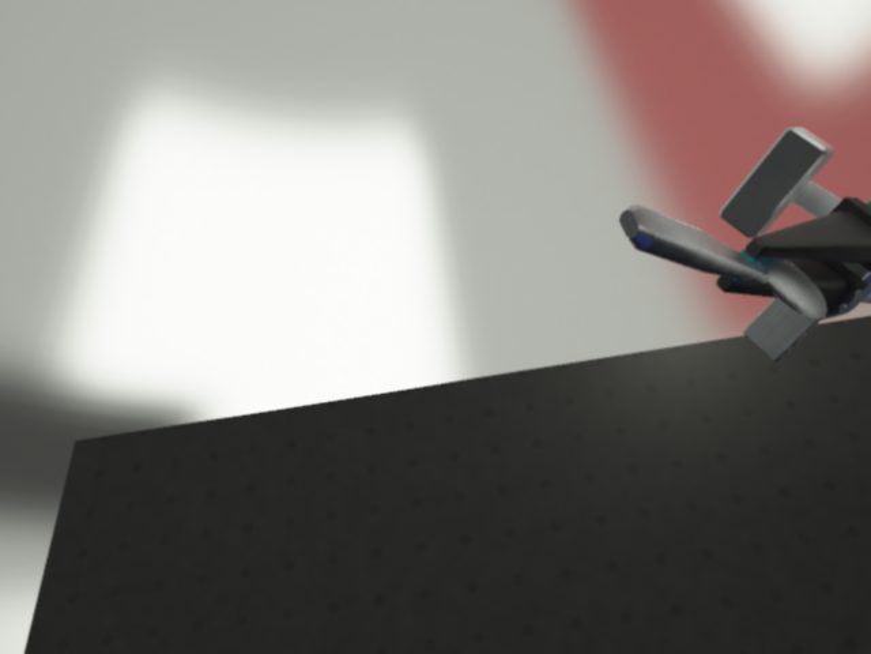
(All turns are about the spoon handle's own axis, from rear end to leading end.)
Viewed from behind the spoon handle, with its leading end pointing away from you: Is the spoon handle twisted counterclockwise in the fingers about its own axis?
Yes
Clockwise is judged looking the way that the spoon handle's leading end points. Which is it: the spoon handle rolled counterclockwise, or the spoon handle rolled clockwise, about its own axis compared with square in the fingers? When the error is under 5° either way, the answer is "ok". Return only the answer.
Counterclockwise
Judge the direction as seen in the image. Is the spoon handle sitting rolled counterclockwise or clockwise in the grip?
Clockwise
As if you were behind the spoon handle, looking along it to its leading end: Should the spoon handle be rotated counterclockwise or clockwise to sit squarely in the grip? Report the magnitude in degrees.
Clockwise, 12°
